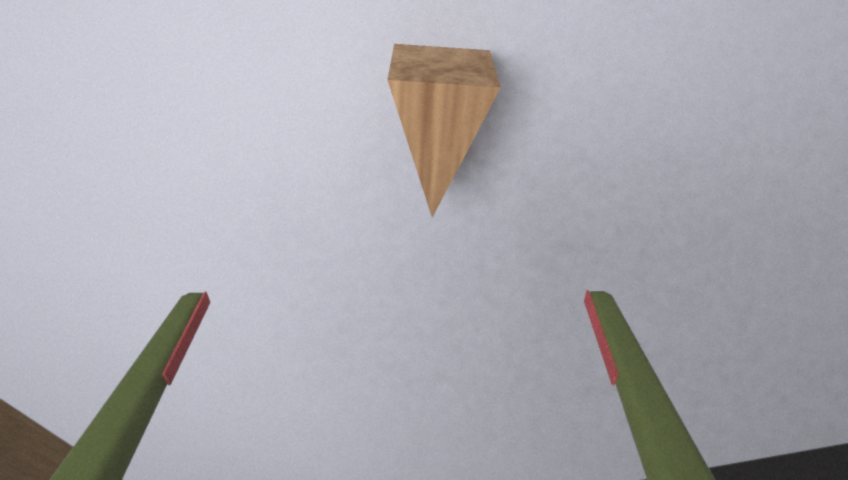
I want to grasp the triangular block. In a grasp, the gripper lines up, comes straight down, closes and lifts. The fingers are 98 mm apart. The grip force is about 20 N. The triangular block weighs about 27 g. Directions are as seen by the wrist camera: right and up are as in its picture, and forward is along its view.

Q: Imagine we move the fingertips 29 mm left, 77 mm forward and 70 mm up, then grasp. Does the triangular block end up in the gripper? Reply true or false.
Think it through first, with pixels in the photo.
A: Open fingertips: (217, 106) and (454, 104)
Their height above the table: 12 mm
Way in: a finger hits the triangular block at (458, 140).
Answer: false

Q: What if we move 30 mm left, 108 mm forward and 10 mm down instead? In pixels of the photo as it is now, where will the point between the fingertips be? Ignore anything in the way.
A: (345, 292)

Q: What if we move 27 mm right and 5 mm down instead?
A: (498, 317)

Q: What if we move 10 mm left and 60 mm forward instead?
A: (378, 278)
